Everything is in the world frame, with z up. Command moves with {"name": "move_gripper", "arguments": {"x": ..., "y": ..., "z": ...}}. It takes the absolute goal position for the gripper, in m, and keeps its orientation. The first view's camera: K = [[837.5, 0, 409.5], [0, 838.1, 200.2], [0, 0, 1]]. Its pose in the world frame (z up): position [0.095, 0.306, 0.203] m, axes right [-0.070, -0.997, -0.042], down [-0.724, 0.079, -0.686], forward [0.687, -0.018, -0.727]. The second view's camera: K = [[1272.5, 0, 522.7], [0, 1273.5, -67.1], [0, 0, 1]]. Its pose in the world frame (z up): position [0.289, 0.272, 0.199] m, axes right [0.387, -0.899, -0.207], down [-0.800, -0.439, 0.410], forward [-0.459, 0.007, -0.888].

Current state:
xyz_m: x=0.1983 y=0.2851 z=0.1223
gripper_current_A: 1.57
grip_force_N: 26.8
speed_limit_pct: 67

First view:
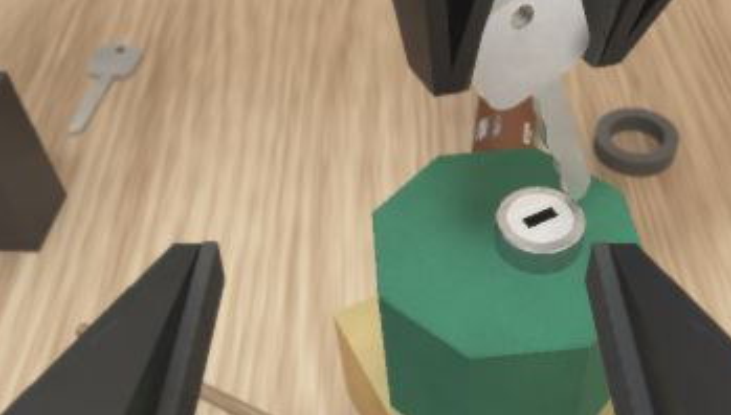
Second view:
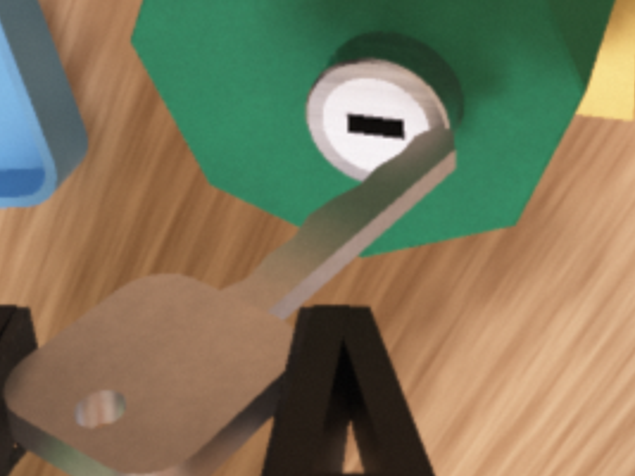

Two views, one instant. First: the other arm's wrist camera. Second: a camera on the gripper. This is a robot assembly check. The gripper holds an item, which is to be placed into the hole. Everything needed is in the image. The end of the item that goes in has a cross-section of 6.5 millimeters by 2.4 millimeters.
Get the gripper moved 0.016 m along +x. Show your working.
Now at x=0.1983 y=0.2851 z=0.1223
Move by x=0.0160 y=0.0000 z=0.0000
x: 0.1983 + 0.0160 = 0.2143
y: 0.2851 + 0.0000 = 0.2851
z: 0.1223 + 0.0000 = 0.1223
Answer: {"name": "move_gripper", "arguments": {"x": 0.2143, "y": 0.2851, "z": 0.1223}}
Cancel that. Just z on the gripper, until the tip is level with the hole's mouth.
{"name": "move_gripper", "arguments": {"x": 0.1983, "y": 0.2851, "z": 0.1209}}
